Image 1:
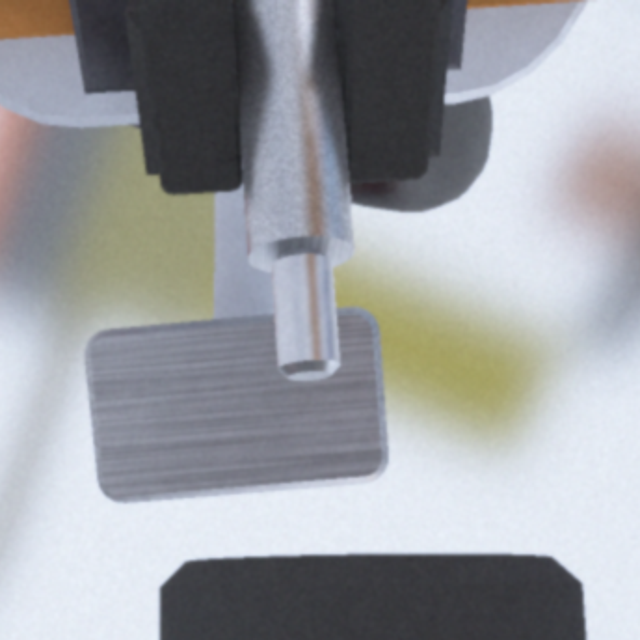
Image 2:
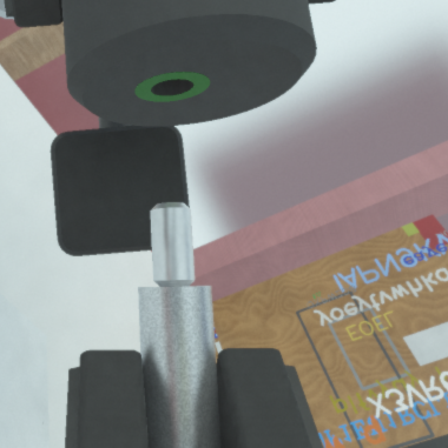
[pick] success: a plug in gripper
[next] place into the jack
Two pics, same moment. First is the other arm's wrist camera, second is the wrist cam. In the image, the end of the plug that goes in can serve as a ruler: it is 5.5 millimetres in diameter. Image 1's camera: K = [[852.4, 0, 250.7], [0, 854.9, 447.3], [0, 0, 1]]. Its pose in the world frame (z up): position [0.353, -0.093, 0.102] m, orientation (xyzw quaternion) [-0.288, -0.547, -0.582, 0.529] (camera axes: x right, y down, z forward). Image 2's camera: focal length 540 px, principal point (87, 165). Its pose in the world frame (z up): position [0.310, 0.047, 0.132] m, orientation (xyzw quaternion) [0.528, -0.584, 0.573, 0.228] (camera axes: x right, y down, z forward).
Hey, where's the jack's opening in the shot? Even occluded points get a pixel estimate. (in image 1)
(331, 561)

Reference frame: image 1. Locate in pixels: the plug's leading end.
(309, 376)

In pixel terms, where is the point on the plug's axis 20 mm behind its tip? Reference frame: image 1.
(294, 160)

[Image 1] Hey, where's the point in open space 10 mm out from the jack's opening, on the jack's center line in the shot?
(328, 448)

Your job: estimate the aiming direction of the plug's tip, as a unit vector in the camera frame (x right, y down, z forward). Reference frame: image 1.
[0.06, 0.99, -0.13]

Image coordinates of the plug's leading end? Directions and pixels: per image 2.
(170, 204)

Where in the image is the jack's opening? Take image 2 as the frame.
(172, 87)

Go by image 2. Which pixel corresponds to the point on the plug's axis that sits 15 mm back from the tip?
(175, 317)

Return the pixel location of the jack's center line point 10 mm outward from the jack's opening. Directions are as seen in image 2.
(180, 155)

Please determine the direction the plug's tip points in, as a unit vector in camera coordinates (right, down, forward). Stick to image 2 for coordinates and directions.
[-0.02, -0.98, 0.22]

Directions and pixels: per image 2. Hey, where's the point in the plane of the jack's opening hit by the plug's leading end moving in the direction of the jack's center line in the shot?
(158, 95)

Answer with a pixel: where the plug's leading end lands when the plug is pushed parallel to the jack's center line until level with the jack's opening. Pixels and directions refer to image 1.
(313, 560)

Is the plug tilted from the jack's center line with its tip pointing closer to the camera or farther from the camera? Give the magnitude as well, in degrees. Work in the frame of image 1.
2° farther

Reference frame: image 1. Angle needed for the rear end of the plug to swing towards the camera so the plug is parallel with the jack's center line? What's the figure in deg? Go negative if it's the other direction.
-2

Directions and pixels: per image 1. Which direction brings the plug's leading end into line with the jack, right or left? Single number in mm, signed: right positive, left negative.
1.6

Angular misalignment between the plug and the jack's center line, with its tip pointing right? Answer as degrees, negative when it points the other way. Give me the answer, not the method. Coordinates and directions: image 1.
3

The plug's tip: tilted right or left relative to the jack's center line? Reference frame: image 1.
Right

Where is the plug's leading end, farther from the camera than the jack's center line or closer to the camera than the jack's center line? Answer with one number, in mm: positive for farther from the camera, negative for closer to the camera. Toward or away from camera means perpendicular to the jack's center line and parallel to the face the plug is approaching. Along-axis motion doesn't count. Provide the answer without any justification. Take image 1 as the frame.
-2.5

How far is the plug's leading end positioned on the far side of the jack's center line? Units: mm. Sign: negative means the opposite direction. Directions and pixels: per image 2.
2.2

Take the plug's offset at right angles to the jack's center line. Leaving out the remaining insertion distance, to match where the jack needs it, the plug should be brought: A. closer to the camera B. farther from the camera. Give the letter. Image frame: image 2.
A

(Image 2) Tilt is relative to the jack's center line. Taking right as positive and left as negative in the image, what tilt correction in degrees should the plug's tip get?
-3°
